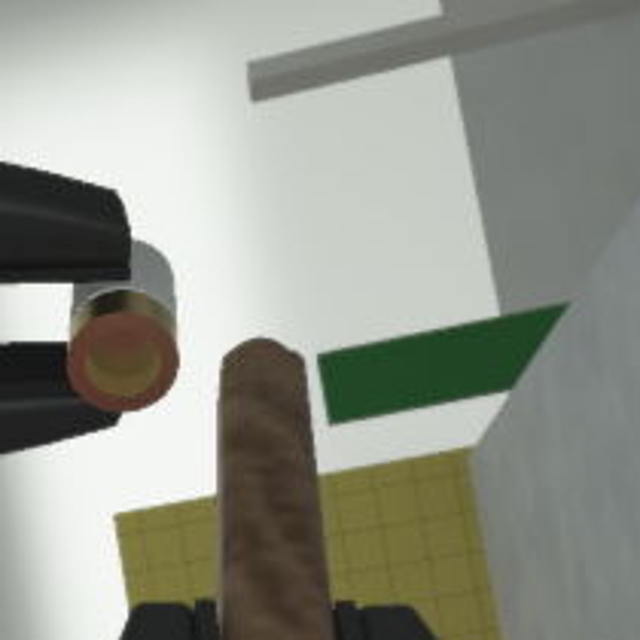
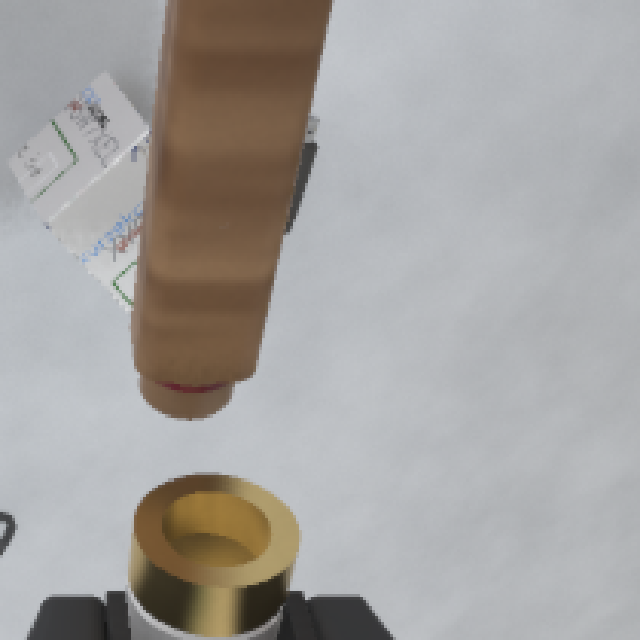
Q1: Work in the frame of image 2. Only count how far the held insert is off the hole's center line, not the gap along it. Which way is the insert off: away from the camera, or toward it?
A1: away

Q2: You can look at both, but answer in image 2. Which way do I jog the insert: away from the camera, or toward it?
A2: toward

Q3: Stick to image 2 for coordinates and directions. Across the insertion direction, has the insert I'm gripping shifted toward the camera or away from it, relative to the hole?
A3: It has shifted away from the camera.

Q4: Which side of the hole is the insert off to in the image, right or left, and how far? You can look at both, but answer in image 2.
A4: Left, 4.9 mm

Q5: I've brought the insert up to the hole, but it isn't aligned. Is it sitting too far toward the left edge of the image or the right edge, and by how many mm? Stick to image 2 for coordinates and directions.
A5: The left edge, 4.9 mm

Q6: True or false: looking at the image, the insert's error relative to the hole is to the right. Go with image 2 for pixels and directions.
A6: False

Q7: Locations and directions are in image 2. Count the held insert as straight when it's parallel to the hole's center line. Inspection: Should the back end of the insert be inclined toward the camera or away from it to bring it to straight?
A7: The back end should be inclined 2.6° away from the camera.

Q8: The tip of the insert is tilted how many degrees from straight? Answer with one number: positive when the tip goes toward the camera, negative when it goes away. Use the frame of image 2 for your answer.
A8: -2.6°

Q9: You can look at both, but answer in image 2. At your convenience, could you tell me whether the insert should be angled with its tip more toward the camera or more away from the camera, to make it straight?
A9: Toward
